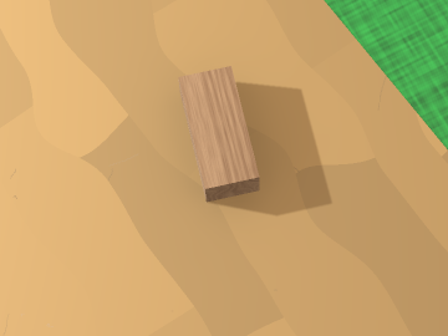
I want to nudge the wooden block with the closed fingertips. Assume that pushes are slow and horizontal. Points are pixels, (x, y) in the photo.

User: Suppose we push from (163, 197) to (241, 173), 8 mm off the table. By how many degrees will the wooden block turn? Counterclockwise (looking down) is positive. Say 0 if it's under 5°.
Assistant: 48
